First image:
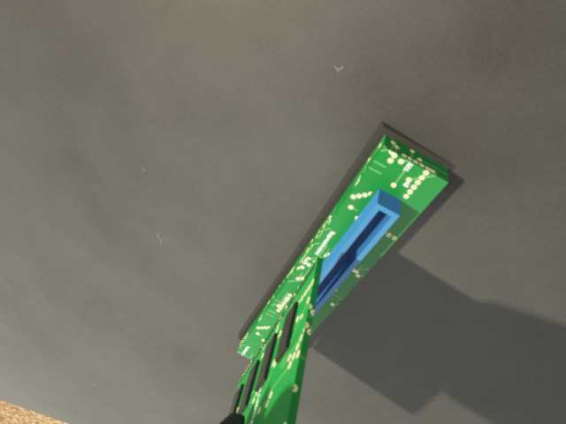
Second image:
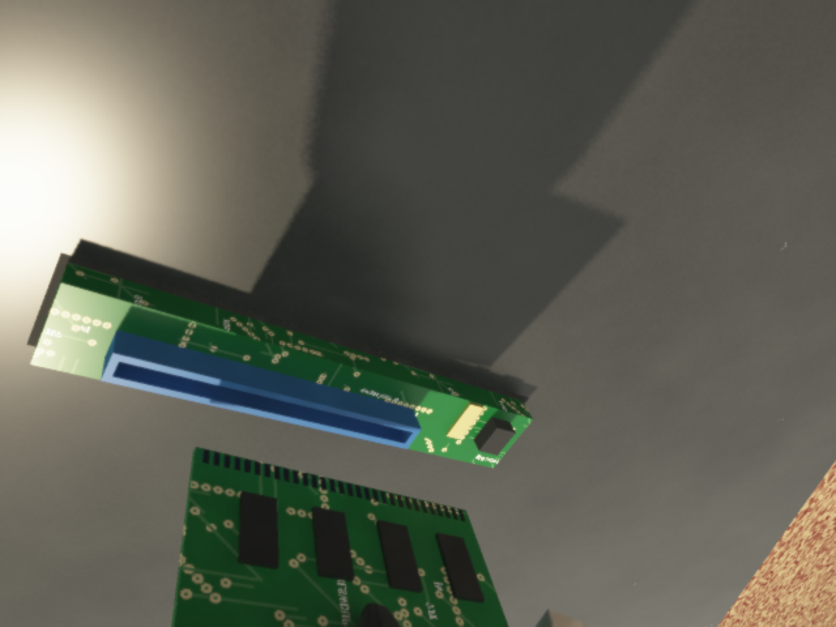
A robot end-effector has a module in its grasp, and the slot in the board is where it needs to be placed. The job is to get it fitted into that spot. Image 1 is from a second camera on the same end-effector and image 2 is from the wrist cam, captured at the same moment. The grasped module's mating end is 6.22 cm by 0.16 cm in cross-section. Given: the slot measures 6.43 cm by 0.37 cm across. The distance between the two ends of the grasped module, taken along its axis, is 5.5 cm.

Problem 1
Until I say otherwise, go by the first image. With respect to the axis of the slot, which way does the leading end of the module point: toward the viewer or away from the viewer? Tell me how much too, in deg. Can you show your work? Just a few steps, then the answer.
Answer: Leading end at [276, 325]
30 mm back along its center line: [253, 414]
If it were straight, that would be at [245, 417]
The difference has a component of 5.0 px toward the viewer
At about 1.86 px/mm, that's 5.0 / 1.86 = 2.7 mm
Its back end leans asin(2.7 / 30) = 5° that way, so its leading end points away from the viewer
So: 5° away
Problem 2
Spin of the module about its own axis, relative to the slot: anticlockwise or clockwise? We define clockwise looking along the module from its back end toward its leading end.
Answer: anticlockwise
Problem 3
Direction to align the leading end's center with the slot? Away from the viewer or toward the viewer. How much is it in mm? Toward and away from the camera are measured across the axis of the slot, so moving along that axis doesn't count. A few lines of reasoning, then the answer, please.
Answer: The first image: leading end at [276, 325], slot at [327, 283]
The second image: leading end at [342, 483], slot at [280, 407]
Let g be the gap along the axis, d the offset away from the first image's camera, and s the offset to the right in the first image
s ≈ -11.2 mm
In the first image it looks 16.6 mm out along the axis: 0.73 g + 0.69 d + 0.04 s = 16.6
In the second image it looks 9.9 mm across the axis (right is positive): 0.96 d + 0.29 s = 9.9
Solving: g = 10.4 mm, d = 13.7 mm
So: 13.7 mm toward
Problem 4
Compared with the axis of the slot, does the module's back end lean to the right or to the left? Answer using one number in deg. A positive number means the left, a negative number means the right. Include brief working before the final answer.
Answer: Leading end at [276, 325]
30 mm back along its center line: [253, 414]
If it were straight, that would be at [245, 417]
The difference has a component of 7.4 px to the right
At about 3.96 px/mm, that's 7.4 / 3.96 = 1.9 mm
Its back end leans asin(1.9 / 30) = 4° that way, so its leading end points to the left
So: -4
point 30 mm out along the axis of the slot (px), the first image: [306, 368]
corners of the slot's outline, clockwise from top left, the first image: [379, 210], [391, 216], [290, 336], [281, 331]
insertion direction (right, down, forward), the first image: [0.26, -0.58, 0.77]
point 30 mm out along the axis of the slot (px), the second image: [300, 529]
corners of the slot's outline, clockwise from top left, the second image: [118, 361], [413, 432], [405, 443], [112, 376]
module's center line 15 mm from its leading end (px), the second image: [351, 540]
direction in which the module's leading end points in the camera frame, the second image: [-0.21, -0.50, 0.84]
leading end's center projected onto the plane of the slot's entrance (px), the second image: [333, 447]
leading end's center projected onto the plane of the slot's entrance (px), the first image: [285, 300]
